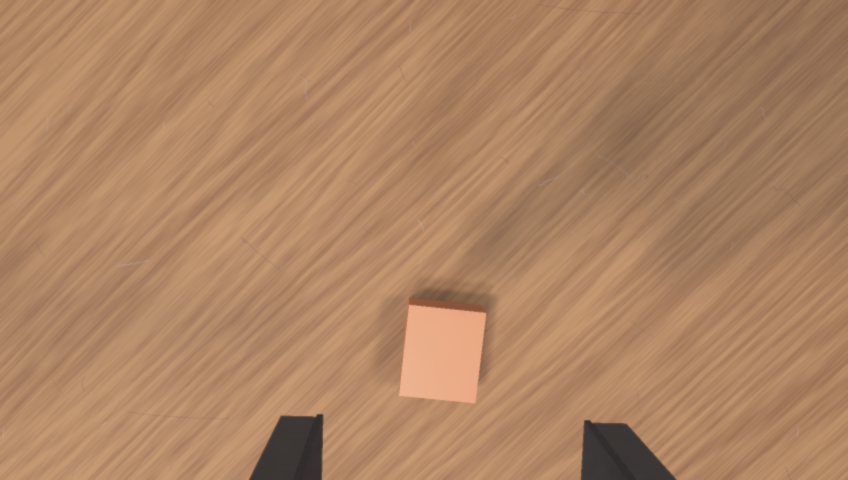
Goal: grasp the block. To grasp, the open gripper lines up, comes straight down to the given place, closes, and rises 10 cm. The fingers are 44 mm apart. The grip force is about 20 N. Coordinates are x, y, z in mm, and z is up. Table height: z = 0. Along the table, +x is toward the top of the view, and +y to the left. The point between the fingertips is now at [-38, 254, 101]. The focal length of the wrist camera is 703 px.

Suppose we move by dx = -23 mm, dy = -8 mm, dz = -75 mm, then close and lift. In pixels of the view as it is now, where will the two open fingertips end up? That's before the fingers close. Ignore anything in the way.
[383, 435] and [539, 438]

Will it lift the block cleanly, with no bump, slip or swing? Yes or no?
No
